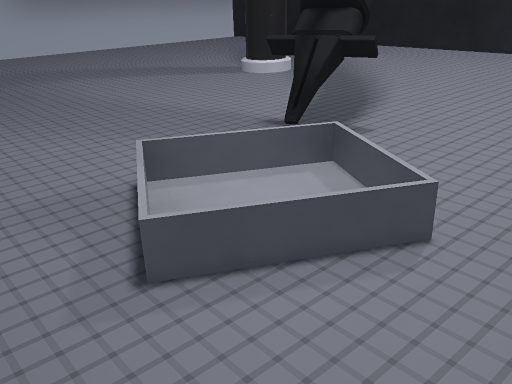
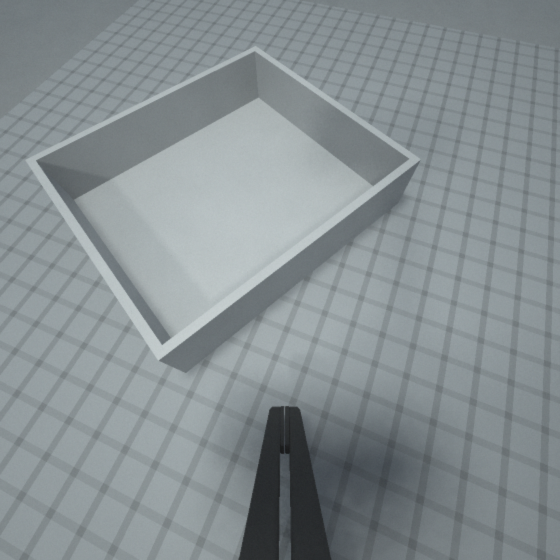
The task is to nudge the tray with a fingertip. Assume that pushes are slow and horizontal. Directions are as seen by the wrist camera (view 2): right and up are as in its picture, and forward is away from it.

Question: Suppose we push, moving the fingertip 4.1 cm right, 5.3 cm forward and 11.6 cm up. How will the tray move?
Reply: It slides, and turns counterclockwise by about 15° (seen from above).
